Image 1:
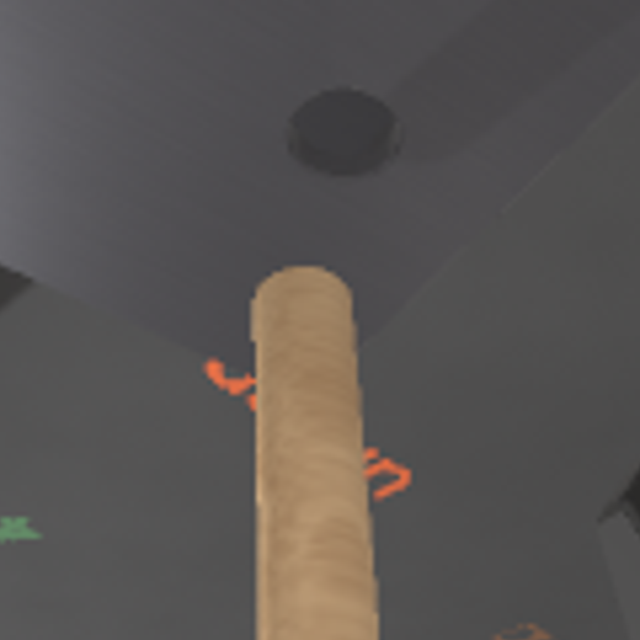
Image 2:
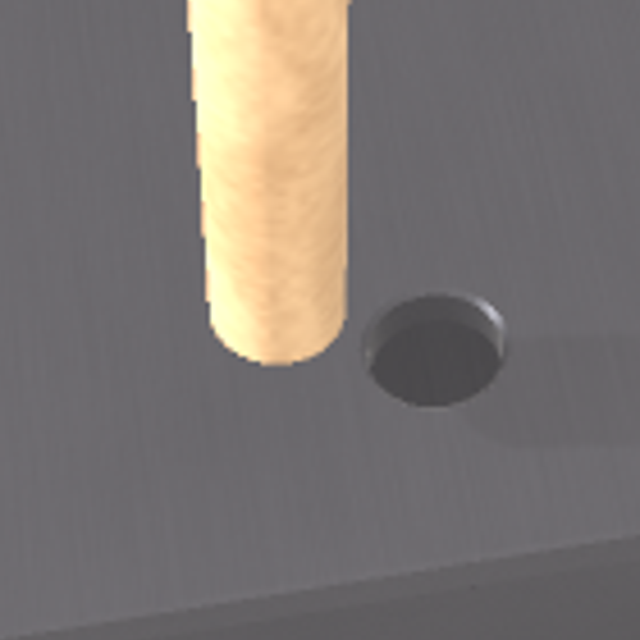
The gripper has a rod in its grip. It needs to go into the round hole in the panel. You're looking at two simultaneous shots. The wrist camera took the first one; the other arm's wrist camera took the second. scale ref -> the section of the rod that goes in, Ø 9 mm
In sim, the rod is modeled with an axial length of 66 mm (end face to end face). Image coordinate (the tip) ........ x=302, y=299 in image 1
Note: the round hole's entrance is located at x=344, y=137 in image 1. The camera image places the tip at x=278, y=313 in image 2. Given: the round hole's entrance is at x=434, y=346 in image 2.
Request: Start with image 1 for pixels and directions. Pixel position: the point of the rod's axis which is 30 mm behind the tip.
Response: x=315, y=560
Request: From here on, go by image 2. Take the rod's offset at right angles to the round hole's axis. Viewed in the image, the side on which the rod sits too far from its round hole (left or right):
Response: Left
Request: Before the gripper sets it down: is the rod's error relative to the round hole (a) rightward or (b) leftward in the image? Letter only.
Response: b
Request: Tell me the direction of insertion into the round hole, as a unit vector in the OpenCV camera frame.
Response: [0.02, 0.56, 0.83]
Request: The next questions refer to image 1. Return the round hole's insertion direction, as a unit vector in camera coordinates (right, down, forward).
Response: [0.00, -0.82, 0.57]
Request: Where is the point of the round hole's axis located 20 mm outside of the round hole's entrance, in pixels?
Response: x=342, y=296
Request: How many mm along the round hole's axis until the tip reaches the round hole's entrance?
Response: 10 mm
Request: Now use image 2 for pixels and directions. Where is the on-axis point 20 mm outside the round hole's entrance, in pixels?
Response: x=420, y=166
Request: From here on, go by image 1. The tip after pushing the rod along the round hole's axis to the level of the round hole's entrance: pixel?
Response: x=305, y=222
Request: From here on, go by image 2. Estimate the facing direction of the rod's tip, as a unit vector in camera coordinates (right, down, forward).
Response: [-0.06, 0.55, 0.83]
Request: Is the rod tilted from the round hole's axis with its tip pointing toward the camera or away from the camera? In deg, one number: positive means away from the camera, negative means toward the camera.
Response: +1
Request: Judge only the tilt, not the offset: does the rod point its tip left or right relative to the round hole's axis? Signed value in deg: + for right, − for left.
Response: -4
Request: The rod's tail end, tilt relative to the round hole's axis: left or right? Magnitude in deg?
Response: right, 4 deg
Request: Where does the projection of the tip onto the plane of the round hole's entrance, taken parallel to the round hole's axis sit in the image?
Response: x=292, y=400
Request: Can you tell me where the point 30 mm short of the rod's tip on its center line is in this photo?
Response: x=268, y=5
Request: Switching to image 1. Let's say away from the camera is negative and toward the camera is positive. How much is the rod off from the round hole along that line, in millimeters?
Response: -10 mm
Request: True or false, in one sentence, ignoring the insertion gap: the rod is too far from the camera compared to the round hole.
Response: True, it is too far from the camera.
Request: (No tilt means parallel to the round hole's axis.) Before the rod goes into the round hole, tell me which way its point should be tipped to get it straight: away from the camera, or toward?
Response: Toward
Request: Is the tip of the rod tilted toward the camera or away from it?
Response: away
